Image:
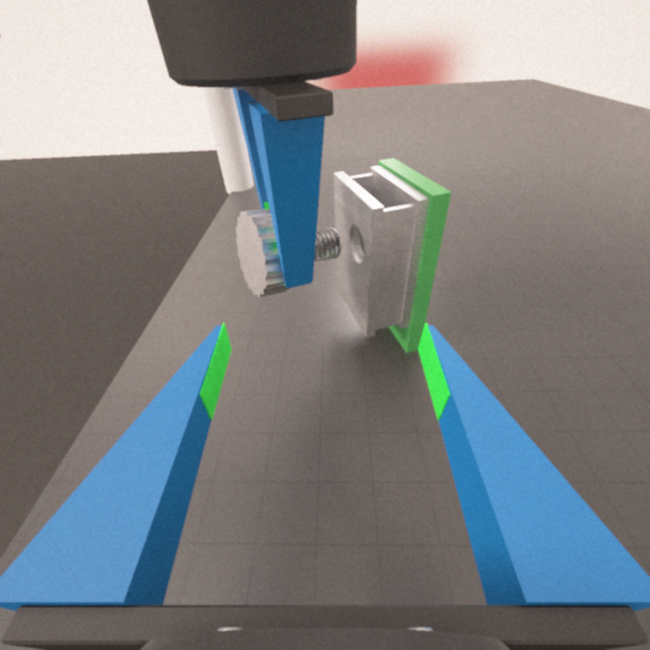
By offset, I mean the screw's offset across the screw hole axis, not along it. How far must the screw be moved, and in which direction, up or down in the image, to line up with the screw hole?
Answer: 3.3 mm down
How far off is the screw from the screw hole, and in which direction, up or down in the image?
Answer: 3.3 mm up
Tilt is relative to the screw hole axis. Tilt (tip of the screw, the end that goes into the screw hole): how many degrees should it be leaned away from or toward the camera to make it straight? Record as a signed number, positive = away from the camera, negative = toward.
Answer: -15.7°
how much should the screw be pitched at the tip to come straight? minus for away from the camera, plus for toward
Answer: +15.7°
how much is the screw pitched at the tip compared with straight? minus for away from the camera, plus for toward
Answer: -15.7°
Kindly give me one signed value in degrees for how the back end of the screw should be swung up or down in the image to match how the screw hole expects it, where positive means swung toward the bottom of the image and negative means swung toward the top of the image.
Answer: +2.0°
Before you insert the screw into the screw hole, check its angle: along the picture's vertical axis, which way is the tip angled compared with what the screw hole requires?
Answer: Down
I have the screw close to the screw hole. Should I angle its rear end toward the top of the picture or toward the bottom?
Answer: Bottom
